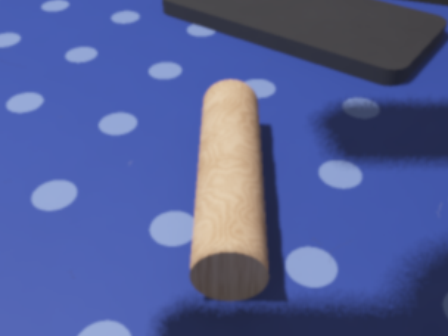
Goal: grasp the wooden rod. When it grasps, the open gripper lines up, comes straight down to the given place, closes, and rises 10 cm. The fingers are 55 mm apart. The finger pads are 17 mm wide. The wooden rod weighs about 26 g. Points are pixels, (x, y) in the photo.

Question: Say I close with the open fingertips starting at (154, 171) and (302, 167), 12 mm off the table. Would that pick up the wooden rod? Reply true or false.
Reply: true
